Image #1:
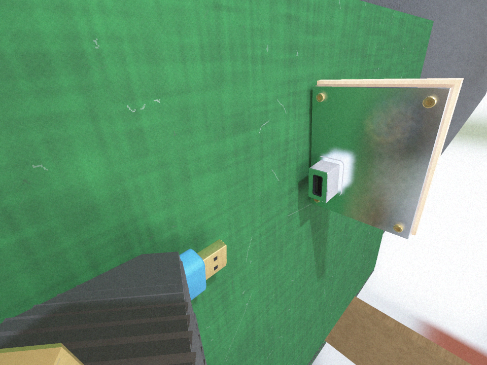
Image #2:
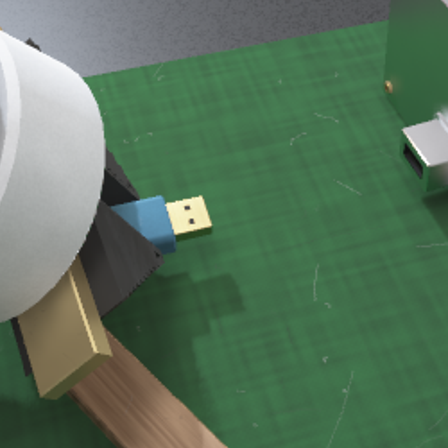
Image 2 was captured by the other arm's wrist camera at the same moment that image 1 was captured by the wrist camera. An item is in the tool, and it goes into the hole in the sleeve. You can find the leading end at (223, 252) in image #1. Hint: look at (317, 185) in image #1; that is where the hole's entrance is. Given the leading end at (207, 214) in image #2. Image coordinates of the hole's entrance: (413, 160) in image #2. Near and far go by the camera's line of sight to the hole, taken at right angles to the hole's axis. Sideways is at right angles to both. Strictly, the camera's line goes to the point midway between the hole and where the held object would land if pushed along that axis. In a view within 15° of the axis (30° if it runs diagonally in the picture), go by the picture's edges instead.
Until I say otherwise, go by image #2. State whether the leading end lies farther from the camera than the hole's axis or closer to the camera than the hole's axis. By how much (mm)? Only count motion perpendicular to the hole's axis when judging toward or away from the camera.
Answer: 2.5 mm farther
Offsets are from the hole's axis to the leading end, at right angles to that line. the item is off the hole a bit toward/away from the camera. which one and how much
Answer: away, 2.5 mm
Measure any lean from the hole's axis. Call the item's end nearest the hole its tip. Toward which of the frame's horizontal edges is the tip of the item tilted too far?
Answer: Toward the bottom edge
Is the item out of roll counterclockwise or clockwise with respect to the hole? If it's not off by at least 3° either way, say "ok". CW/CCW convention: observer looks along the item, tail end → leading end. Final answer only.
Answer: clockwise
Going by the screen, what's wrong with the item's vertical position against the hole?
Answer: It's high
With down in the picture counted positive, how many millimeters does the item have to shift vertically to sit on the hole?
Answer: 1.7 mm
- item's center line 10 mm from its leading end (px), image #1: (203, 265)
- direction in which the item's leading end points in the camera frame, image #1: [0.71, -0.35, 0.61]
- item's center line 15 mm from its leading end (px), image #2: (160, 225)
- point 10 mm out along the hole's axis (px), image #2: (385, 168)
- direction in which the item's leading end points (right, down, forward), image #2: [0.95, -0.24, 0.22]
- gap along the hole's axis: 70.5 mm
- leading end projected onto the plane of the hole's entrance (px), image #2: (408, 156)
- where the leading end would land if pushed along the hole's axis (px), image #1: (316, 181)
